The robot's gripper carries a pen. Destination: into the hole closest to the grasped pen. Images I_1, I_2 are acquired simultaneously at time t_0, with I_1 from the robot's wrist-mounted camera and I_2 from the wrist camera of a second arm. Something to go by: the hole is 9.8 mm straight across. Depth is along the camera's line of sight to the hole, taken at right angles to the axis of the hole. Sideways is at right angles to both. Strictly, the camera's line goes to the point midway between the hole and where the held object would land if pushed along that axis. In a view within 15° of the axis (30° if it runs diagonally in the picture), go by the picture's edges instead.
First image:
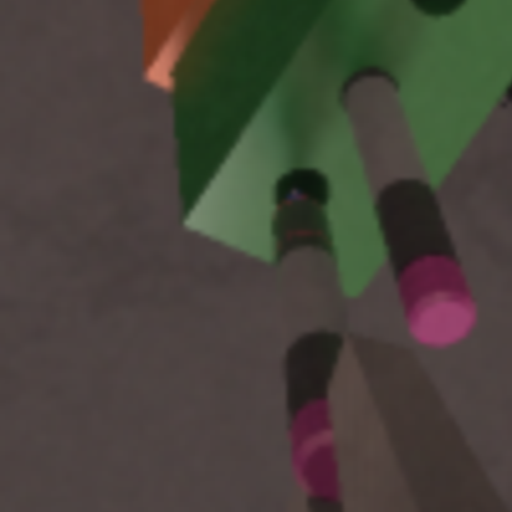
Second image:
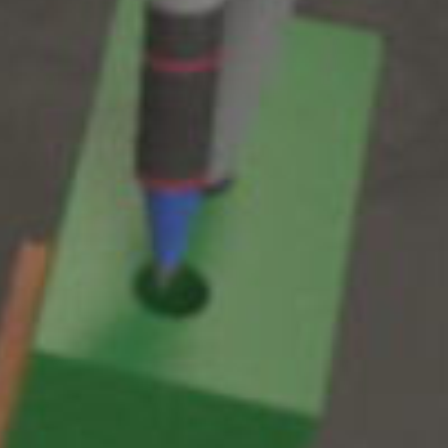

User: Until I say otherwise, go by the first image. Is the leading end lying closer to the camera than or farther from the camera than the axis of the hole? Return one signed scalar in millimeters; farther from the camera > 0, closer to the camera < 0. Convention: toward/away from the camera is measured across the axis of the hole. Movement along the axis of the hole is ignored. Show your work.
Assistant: The first image: leading end at (295, 192), hole at (302, 192)
The second image: leading end at (162, 287), hole at (170, 289)
Let g be the gap along the axis, d the offset away from the first image's camera, and s the offset to the right in the first image
s ≈ -1.0 mm
In the first image it looks -0.2 mm out along the axis: 0.54 g + 0.84 d = -0.2
In the second image it looks -0.1 mm out along the axis: 0.7 g - 0.49 d + 0.51 s = -0.1
Solving: g = 0.3 mm, d = -0.4 mm
So: -0.4

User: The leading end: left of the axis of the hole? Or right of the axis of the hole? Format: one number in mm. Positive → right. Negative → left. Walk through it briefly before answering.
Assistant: Leading end at (295, 192), hole at (302, 192)
Gap along the axis ≈ 0.3 mm
Pushed straight in, it lands at (295, 191)
Its miss has a component of 6.0 px left
Scale that way ≈ 6.03 px/mm
Offset = 6.0 / 6.03 = 1.0 mm
So: -1.0

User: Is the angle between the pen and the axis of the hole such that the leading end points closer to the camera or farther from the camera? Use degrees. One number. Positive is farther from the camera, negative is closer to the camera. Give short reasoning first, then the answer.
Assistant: Leading end at (295, 192)
50 mm back along its center line: (311, 301)
If it were straight, that would be at (335, 379)
The difference has a component of 73.8 px closer to the camera
At about 5.61 px/mm, that's 73.8 / 5.61 = 13.2 mm
Its rear end leans asin(13.2 / 50) = 15° that way, so its leading end points farther from the camera
So: +15

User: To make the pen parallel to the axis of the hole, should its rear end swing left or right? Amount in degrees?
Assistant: right, 1°

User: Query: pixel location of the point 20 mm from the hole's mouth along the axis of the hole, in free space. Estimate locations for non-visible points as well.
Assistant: (316, 260)

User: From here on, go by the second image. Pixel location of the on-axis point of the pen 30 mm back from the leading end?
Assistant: (179, 71)

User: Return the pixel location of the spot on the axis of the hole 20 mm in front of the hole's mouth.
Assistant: (211, 173)

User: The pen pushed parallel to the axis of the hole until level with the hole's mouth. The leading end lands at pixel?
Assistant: (162, 289)
